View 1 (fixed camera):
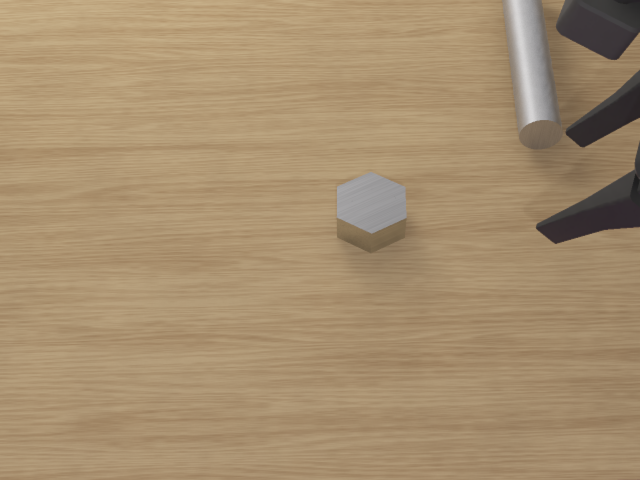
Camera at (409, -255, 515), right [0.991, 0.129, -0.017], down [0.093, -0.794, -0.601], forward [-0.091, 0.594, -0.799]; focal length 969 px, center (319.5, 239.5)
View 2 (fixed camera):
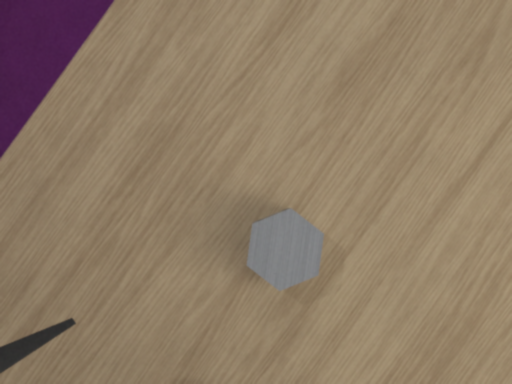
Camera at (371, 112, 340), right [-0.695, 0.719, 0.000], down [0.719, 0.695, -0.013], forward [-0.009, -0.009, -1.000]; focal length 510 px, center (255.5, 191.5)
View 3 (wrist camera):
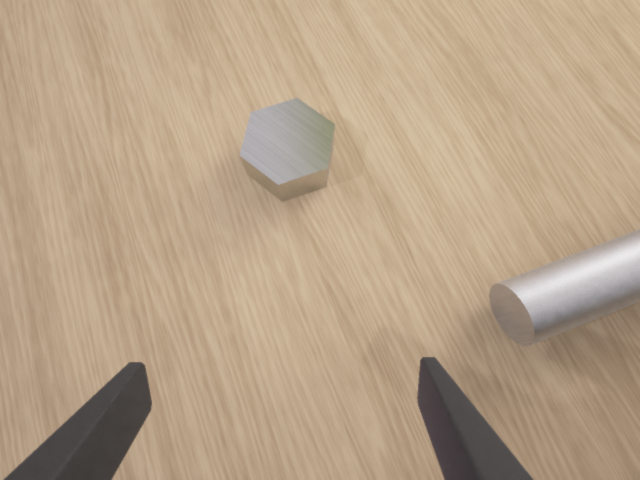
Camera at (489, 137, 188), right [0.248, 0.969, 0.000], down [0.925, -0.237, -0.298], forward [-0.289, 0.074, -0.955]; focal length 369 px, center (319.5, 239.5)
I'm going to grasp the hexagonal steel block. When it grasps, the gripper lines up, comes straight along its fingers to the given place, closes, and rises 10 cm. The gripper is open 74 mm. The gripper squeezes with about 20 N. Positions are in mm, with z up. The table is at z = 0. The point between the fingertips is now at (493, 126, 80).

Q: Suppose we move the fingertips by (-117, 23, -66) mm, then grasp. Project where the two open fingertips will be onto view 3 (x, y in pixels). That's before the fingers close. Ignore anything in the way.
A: (221, 139) and (358, 137)

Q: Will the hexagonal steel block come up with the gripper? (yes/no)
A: yes
